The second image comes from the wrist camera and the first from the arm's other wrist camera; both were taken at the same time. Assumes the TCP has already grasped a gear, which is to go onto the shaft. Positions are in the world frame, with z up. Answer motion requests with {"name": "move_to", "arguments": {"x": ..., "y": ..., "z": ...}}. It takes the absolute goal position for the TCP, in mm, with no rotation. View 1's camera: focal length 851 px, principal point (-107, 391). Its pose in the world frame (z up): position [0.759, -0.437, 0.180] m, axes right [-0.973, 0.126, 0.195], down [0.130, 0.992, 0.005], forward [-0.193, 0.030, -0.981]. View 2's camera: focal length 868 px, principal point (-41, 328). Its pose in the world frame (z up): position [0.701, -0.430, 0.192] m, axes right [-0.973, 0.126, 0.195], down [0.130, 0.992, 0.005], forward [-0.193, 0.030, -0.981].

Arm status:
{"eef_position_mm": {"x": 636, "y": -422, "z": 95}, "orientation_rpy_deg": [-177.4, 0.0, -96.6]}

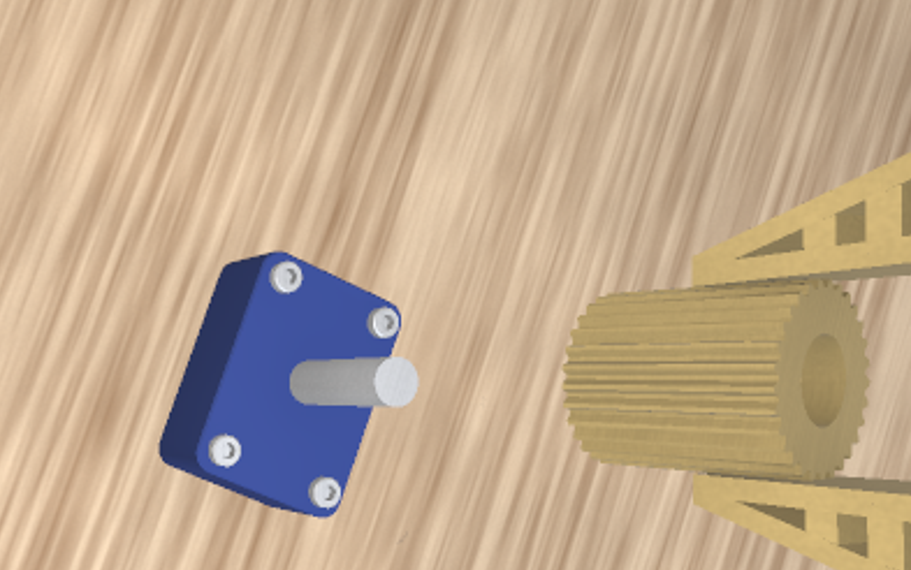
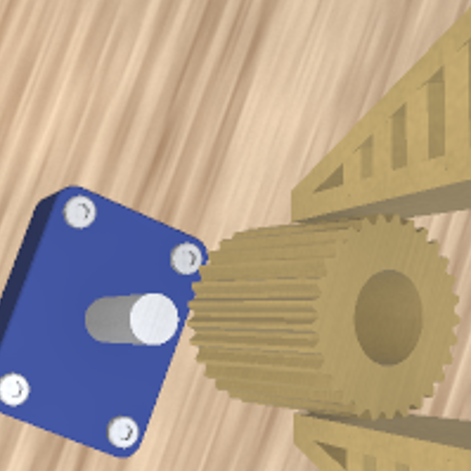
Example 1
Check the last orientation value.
[-177.4, 0.0, -96.6]

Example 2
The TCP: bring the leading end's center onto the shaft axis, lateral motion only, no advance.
{"name": "move_to", "arguments": {"x": 632, "y": -421, "z": 95}}
